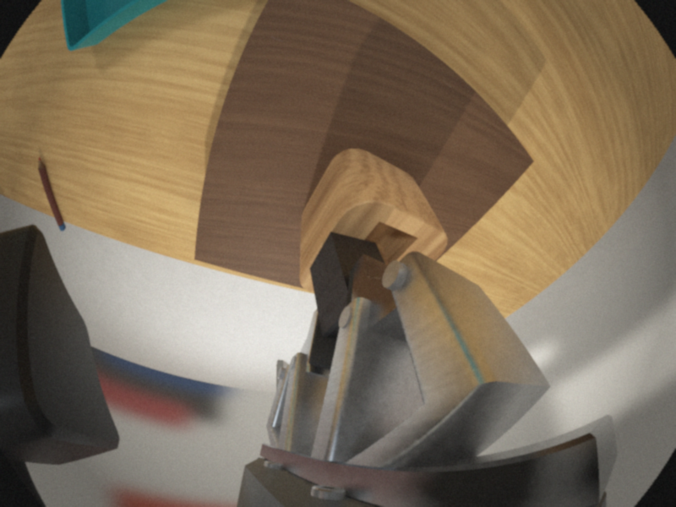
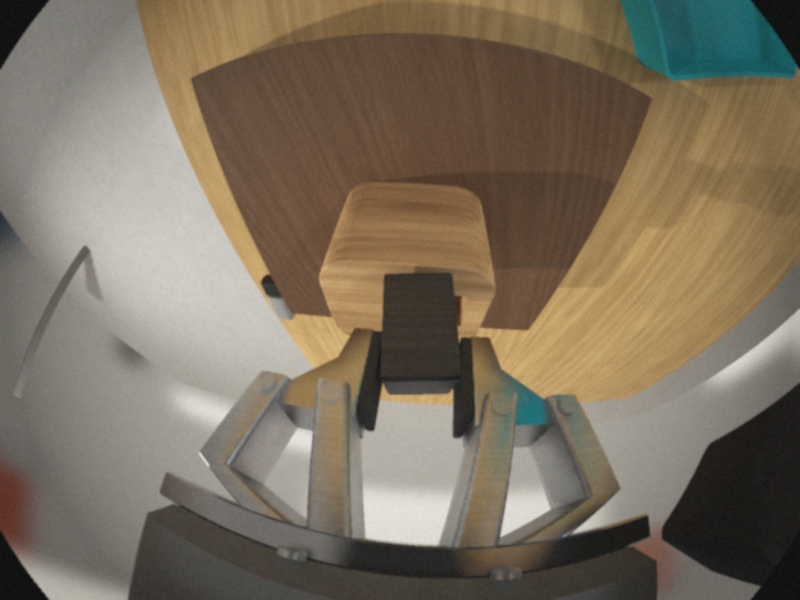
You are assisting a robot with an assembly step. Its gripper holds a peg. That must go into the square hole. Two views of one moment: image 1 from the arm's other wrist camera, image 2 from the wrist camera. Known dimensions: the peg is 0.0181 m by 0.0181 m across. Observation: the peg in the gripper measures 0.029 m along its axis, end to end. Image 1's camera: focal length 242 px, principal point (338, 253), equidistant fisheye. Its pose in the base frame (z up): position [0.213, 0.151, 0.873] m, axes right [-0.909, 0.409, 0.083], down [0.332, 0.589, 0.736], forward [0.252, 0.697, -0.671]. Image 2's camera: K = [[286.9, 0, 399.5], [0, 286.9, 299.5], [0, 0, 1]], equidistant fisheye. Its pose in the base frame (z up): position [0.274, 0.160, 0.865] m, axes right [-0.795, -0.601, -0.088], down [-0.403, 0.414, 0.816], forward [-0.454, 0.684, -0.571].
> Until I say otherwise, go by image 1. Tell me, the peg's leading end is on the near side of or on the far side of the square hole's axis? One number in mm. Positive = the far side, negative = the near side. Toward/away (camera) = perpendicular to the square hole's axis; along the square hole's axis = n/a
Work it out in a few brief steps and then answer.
Image 1: leading end at (341, 254), square hole at (384, 246)
Image 2: leading end at (417, 289), square hole at (438, 310)
Let g be the gap along the axis, d the offset away from image 1's camera, and s the offset to the right in image 1
s ≈ -16.1 mm
In image 1 it looks -1.9 mm out along the axis: 0.75 g + 0.66 d + 0.08 s = -1.9
In image 2 it looks -6.2 mm across the axis (right is positive): -0.81 d + 0.58 s = -6.2
Solving: g = 2.6 mm, d = -3.9 mm
=> -3.9
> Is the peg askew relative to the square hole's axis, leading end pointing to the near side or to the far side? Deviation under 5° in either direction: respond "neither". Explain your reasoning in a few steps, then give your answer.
If it were straight, the peg would be seen about 48° from end-on
It's seen about 48° from end-on
Its rear end leans 48 - 48 = 0°
=> neither
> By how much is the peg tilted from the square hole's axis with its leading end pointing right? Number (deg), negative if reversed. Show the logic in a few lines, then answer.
Leading end at (341, 254)
10 mm back along its center line: (348, 275)
If it were straight, that would be at (344, 276)
The difference has a component of 3.8 px right
At about 2.99 px/mm, that's 3.8 / 2.99 = 1.3 mm
Its rear end leans asin(1.3 / 10) = 7° that way, so its leading end points left
=> -7
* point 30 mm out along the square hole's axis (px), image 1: (404, 318)
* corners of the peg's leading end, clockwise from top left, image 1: (331, 232), (371, 242), (350, 271), (312, 265)
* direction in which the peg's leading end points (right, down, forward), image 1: [-0.21, -0.70, 0.68]
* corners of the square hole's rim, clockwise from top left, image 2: (411, 292), (471, 296), (460, 326), (410, 322)
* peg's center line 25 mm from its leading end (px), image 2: (419, 373)
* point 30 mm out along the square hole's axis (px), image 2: (436, 397)
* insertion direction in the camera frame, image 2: [0.09, -0.82, 0.57]
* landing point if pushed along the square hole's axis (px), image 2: (417, 282)
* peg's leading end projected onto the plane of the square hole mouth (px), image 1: (341, 249)
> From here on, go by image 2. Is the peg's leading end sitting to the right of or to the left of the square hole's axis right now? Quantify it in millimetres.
left, 6.9 mm
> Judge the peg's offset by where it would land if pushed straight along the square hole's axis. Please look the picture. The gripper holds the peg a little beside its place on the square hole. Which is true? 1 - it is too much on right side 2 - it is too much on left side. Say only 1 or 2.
2
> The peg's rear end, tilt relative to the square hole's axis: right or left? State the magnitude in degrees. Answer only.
right, 4°
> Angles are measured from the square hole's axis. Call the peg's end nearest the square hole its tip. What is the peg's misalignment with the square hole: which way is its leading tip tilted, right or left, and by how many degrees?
Left, 4 degrees
